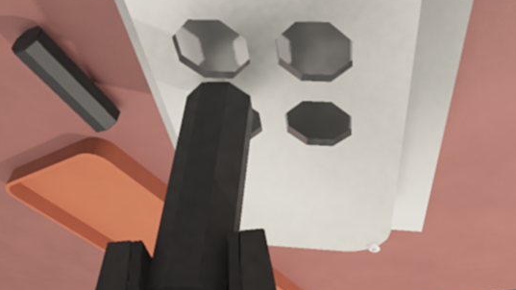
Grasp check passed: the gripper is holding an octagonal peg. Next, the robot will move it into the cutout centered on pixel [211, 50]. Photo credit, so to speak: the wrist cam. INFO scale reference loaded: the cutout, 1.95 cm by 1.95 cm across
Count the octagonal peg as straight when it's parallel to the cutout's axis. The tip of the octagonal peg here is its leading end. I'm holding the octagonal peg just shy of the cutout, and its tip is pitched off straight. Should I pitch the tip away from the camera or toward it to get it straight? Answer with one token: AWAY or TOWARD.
TOWARD
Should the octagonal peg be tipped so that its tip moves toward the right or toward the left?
Its tip should move toward the right.
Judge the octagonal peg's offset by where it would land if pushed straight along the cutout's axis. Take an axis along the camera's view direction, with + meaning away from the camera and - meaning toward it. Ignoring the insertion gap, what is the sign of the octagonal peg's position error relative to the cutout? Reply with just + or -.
+
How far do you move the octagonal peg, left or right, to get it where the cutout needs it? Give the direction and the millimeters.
6.2 mm left
